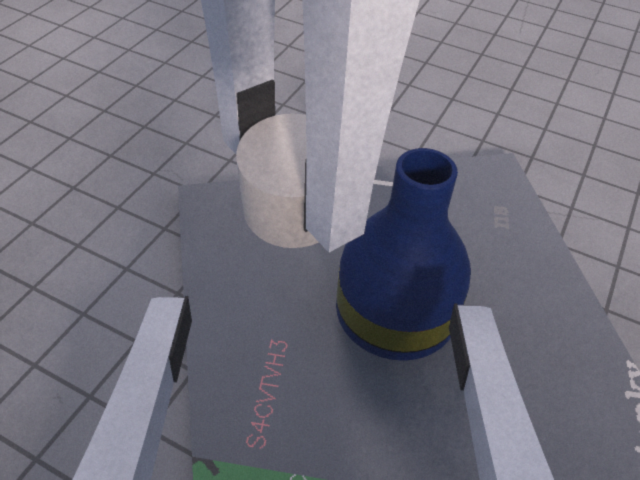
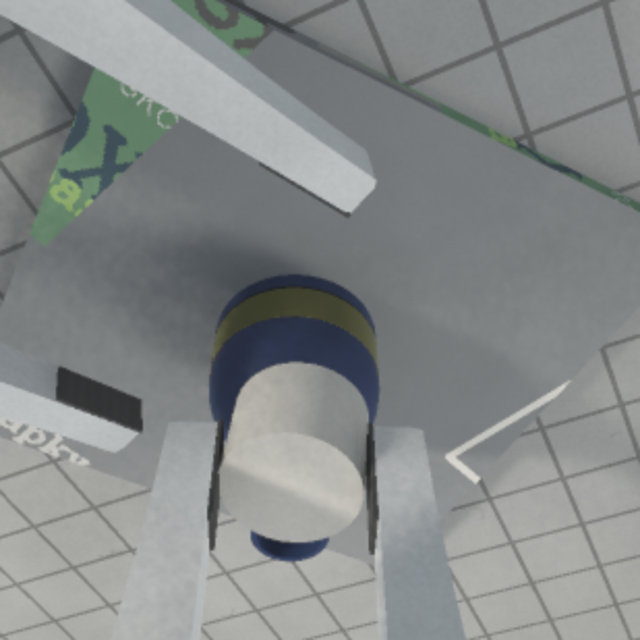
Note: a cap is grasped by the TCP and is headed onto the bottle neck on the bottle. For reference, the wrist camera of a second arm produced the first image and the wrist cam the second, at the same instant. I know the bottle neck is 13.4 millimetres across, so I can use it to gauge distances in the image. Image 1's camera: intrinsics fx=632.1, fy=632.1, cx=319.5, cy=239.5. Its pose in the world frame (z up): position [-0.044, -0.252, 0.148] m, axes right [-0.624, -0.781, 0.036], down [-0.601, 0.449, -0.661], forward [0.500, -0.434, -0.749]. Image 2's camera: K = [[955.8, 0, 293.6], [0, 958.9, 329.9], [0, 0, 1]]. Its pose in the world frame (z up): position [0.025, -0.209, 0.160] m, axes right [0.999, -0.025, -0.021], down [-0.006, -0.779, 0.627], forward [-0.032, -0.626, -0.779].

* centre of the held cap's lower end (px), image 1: (293, 207)

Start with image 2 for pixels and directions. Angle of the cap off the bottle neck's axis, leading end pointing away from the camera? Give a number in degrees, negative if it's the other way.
5
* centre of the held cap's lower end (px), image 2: (302, 416)

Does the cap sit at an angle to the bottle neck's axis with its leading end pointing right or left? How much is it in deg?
5° right

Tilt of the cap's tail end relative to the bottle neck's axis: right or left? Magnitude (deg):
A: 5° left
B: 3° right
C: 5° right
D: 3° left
A
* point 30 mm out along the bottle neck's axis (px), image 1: (454, 43)
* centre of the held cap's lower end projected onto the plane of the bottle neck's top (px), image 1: (293, 229)
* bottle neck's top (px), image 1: (427, 167)
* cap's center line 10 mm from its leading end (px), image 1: (292, 172)
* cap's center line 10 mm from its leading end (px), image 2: (294, 463)
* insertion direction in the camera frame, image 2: [0.02, -0.63, 0.78]
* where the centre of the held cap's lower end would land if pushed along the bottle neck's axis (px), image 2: (302, 386)

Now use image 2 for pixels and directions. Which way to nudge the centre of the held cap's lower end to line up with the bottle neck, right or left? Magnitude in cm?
0.14 cm left

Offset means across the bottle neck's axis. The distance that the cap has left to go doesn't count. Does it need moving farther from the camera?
Yes.

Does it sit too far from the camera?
No.
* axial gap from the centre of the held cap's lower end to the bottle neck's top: 0.61 cm
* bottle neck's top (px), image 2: (289, 537)

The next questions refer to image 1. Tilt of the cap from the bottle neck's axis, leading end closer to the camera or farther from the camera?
farther

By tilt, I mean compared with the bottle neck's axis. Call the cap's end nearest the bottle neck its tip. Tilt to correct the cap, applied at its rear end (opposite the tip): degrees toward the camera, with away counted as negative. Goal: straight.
-7°

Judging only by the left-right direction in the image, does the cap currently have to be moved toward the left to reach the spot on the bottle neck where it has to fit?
No

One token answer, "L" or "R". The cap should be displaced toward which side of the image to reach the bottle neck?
R
